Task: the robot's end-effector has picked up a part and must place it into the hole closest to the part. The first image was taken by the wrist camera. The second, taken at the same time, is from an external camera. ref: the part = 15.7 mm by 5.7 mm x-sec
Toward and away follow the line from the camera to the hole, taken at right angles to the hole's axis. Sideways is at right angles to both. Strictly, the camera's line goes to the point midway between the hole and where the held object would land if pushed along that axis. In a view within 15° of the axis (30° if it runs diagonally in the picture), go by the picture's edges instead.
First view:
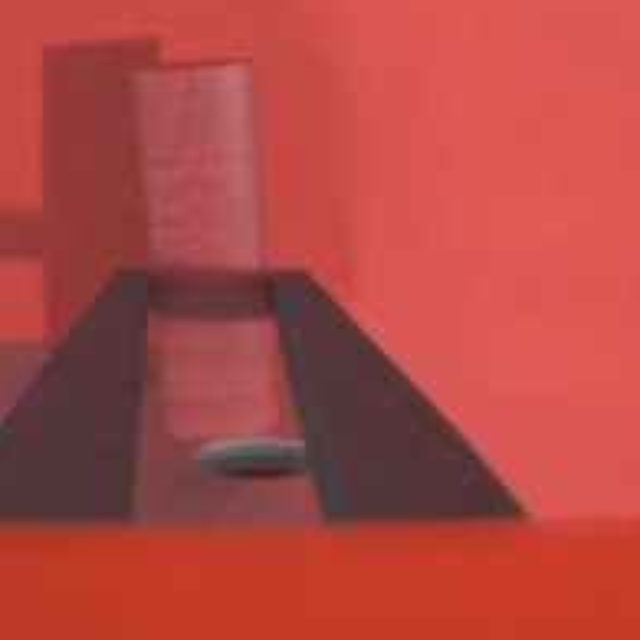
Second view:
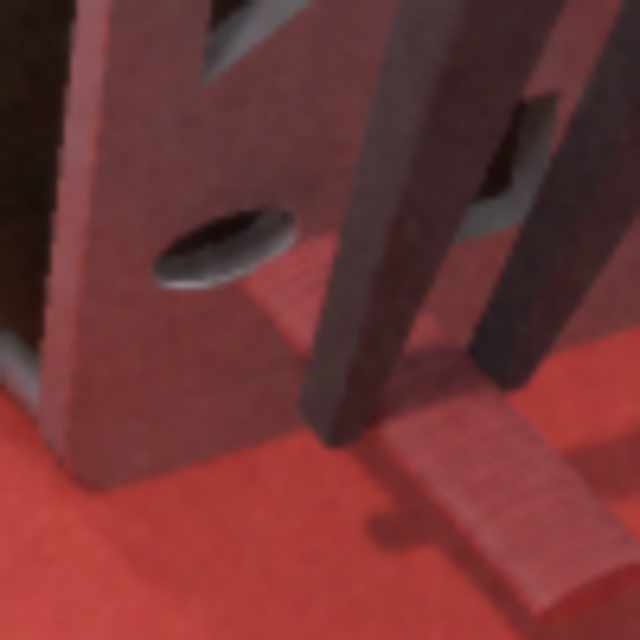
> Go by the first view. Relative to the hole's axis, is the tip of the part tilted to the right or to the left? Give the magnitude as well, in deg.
6° right
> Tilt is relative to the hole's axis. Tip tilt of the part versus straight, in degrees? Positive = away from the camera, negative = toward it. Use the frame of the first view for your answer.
-11°
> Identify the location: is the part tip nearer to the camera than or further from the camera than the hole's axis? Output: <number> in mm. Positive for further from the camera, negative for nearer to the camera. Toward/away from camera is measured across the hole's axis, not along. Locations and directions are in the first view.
-0.4
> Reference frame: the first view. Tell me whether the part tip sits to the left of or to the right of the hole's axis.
Left
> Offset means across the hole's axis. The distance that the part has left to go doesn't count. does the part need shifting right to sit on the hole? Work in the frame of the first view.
yes
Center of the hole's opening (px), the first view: (260, 458)
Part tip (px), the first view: (221, 429)
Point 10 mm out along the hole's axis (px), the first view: (263, 402)
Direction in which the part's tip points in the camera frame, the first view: [0.08, 0.92, 0.37]
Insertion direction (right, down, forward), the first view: [0.00, 0.84, 0.55]
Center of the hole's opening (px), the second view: (227, 248)
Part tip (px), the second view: (299, 261)
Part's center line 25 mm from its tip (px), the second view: (442, 418)
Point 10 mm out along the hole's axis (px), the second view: (279, 298)
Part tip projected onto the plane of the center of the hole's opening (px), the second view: (271, 234)
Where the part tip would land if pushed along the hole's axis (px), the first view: (220, 458)
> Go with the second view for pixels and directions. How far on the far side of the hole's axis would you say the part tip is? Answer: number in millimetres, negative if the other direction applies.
3.7
